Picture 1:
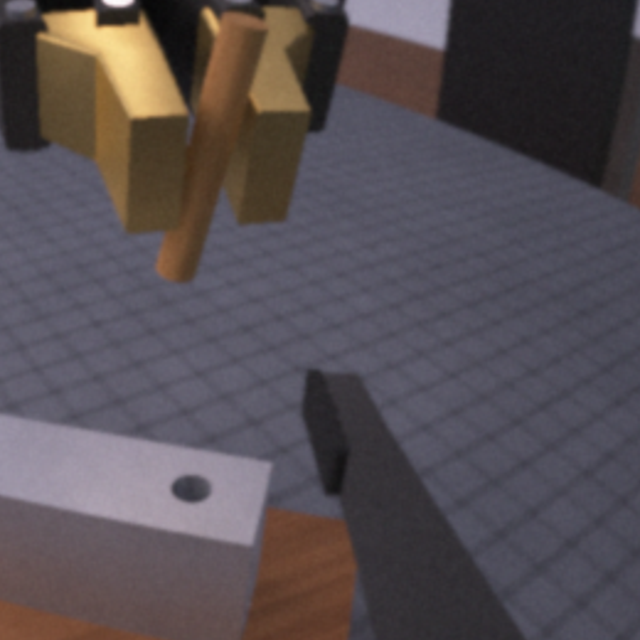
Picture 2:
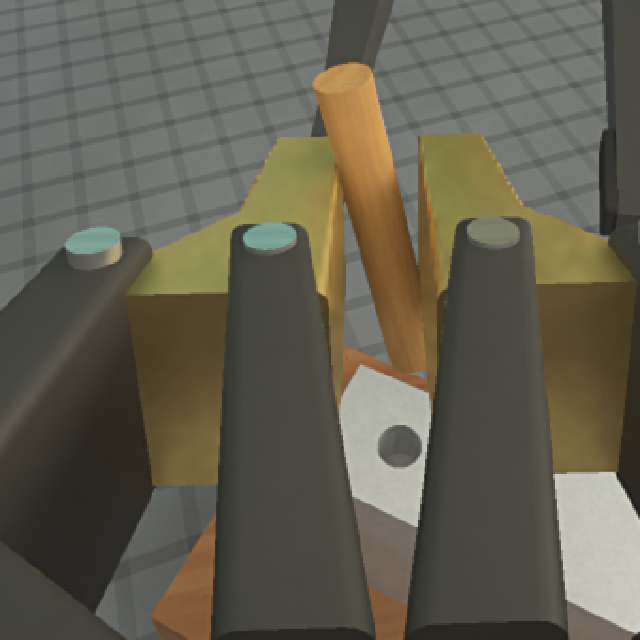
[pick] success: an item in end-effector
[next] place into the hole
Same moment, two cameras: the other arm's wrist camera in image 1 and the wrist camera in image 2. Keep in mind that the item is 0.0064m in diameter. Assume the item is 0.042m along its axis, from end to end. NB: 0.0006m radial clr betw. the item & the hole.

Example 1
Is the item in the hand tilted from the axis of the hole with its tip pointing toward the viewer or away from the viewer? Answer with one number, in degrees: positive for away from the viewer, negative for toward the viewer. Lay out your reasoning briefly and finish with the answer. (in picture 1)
If it were straight, the item would be seen about 63° from end-on
It's seen about 56° from end-on
Its top leans 63 - 56 = 7° toward the viewer, so its tip points away from the viewer
Answer: 7
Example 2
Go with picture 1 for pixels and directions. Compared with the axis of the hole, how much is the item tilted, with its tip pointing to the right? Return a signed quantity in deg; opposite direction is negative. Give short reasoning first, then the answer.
Tip at [175, 270]
30 mm back along its center line: [224, 98]
If it were straight, that would be at [177, 85]
The difference has a component of 46.7 px to the right
At about 7.18 px/mm, that's 46.7 / 7.18 = 6.5 mm
Its top leans asin(6.5 / 30) = 13° that way, so its tip points to the left
Answer: -13
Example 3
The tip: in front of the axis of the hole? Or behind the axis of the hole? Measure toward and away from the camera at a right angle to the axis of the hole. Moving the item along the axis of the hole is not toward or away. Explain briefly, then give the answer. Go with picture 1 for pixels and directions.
Picture 1: tip at [175, 270], hole at [191, 488]
Picture 2: tip at [413, 353], hole at [399, 446]
Let g be the gap along the axis, d the offset away from picture 1's camera, and s the offset to the right in picture 1
s ≈ -3.5 mm
In picture 1 it looks 34.0 mm out along the axis: 0.73 g + 0.69 d + 0.01 s = 34.0
In picture 2 it looks 11.1 mm out along the axis: 0.47 g - 0.86 d + 0.19 s = 11.1
Solving: g = 39.3 mm, d = 7.8 mm
Answer: Behind
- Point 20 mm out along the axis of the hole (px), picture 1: [195, 399]
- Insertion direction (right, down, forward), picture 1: [0.01, 0.80, 0.60]
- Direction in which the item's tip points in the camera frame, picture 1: [-0.20, 0.70, 0.68]
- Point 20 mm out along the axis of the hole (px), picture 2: [399, 378]
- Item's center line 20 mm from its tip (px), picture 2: [382, 235]
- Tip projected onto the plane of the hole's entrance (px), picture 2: [410, 497]
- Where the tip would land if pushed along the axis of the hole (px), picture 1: [173, 459]
